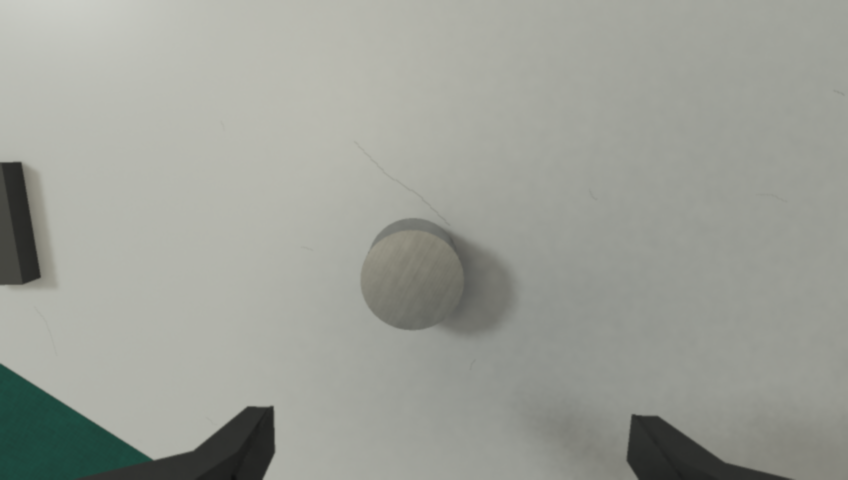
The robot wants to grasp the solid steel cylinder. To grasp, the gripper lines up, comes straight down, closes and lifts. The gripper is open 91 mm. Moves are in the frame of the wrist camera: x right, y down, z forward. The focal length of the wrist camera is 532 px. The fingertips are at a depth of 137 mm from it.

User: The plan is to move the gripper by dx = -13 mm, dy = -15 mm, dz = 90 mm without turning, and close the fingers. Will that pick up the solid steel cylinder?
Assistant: No

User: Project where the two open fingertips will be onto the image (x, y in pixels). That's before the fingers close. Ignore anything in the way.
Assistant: [303, 319] and [516, 324]

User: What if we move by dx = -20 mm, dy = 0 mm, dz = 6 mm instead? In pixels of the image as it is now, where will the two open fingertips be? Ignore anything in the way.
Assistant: [205, 421] and [544, 428]

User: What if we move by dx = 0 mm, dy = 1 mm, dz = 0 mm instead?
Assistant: [275, 434] and [628, 442]

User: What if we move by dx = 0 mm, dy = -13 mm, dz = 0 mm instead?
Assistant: [275, 377] and [628, 385]
